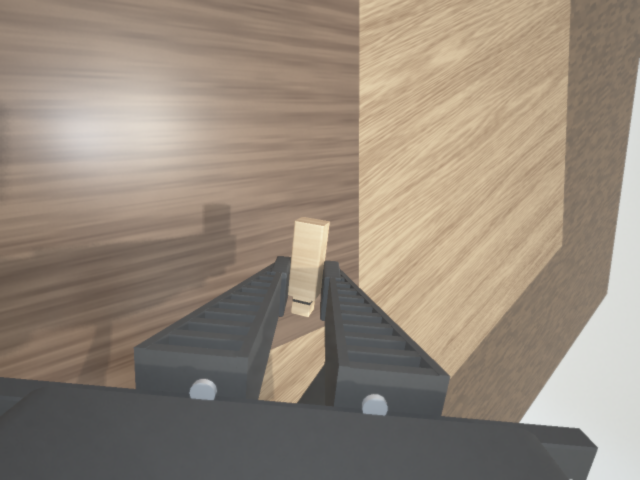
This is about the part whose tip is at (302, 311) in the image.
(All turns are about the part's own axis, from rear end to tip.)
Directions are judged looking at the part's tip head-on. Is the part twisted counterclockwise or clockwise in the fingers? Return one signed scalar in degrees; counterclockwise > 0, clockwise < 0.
+15.5
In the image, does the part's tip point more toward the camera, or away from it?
away
